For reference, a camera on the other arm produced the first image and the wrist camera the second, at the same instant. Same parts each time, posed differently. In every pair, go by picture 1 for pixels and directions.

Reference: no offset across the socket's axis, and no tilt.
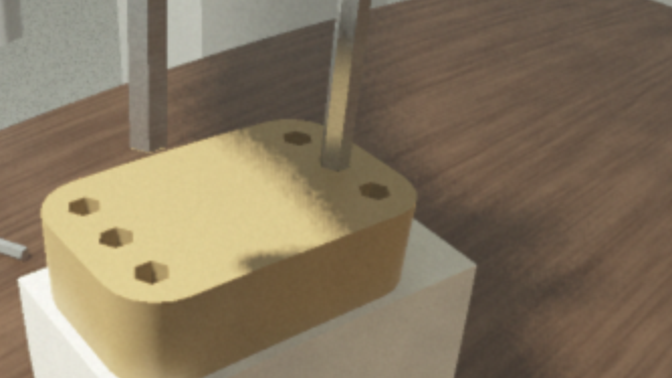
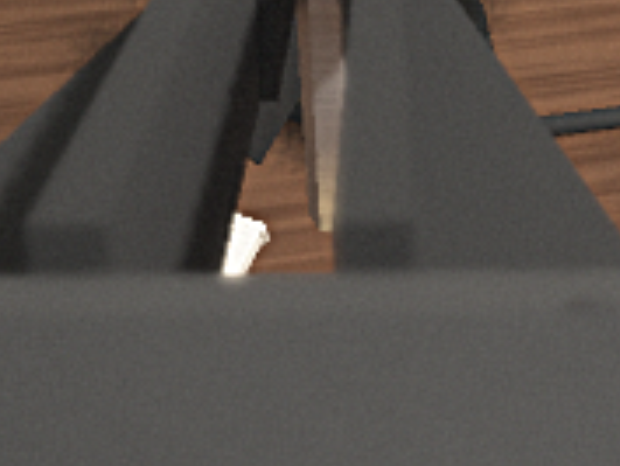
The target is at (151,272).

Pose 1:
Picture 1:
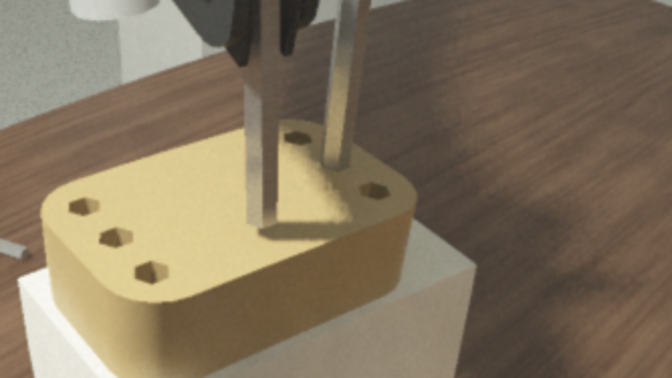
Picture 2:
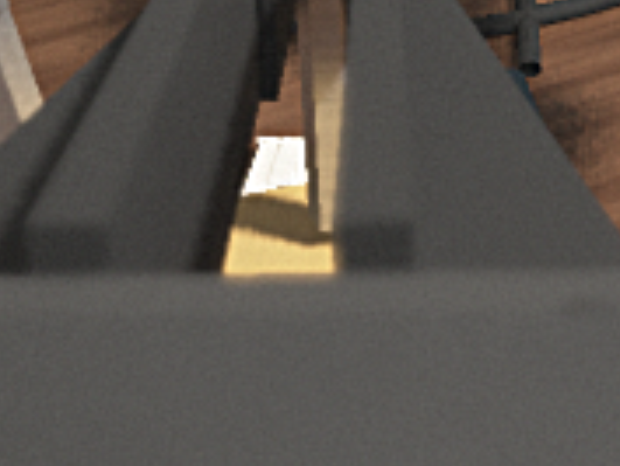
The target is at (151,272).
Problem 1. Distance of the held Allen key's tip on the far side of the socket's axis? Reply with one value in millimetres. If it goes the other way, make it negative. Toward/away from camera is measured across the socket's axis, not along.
14.5
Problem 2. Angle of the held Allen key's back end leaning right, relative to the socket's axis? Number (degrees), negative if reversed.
-4
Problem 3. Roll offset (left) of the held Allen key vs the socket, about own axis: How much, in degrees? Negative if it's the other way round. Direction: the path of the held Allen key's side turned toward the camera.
6

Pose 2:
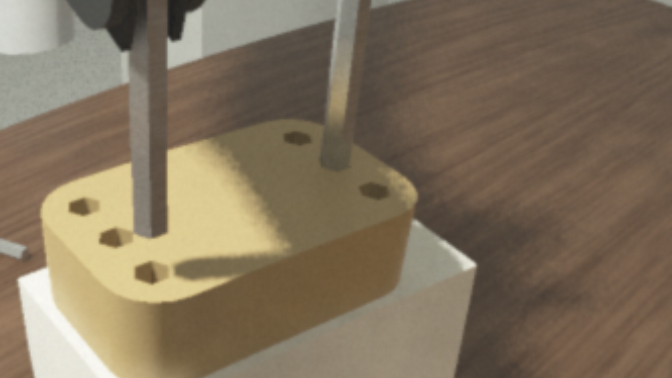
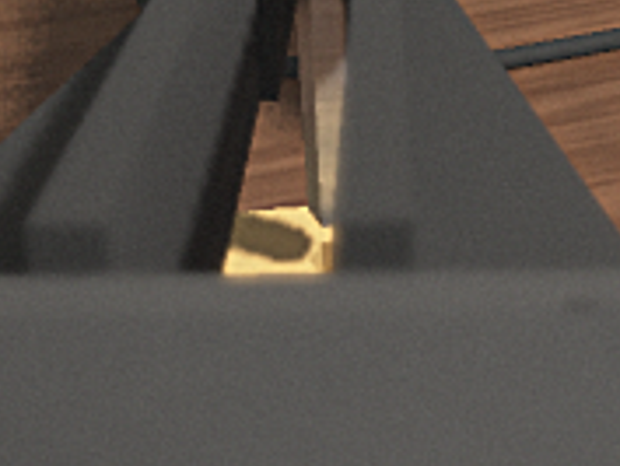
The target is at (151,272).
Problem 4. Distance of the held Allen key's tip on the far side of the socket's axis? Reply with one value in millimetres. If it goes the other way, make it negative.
-0.1
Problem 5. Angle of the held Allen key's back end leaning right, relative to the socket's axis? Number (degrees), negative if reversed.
0
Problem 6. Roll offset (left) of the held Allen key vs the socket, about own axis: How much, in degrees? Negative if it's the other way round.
0
